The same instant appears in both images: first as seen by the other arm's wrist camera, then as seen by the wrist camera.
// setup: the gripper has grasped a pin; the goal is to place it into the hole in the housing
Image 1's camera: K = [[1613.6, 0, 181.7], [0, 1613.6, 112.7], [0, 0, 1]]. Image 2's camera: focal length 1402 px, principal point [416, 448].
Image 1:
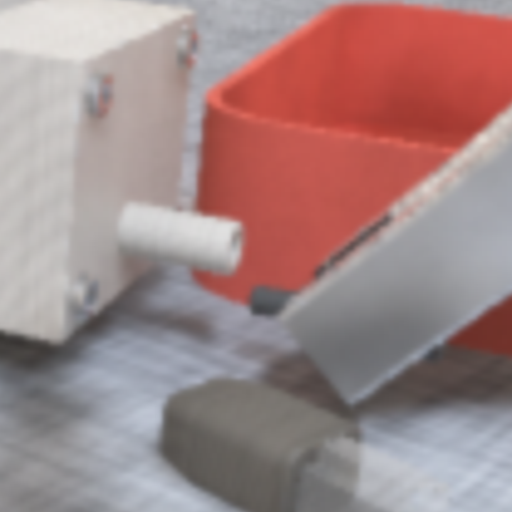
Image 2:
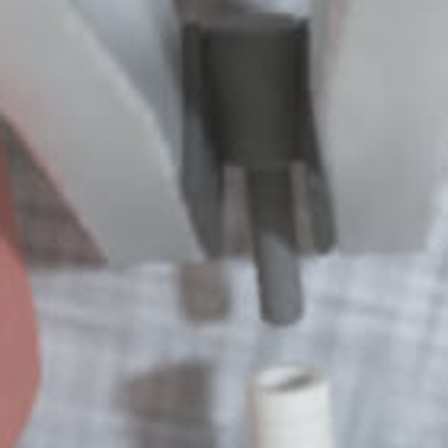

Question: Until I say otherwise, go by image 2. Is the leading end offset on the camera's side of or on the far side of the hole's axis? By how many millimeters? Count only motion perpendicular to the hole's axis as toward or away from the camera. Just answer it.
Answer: Far side, 7.6 mm

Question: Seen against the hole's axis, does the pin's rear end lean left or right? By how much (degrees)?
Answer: Left, 0.9°
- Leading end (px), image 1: [251, 298]
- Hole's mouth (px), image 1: [235, 249]
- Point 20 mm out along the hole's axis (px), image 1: [363, 273]
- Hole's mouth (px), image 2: [285, 378]
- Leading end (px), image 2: [283, 320]
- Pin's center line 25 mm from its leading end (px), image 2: [257, 74]
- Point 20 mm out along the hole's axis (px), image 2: [268, 178]
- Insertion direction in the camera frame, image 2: [0.04, 0.90, 0.44]
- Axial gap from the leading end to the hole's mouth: 3.2 mm
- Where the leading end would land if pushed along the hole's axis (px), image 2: [285, 349]
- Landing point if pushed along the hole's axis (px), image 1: [231, 294]

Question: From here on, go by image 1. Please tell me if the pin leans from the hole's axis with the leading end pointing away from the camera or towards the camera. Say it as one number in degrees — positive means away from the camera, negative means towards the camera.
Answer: -0.3

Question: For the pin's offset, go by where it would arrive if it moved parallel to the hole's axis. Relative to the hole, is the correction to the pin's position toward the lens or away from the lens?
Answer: Toward the lens

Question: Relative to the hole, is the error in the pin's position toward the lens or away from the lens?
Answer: Away from the lens
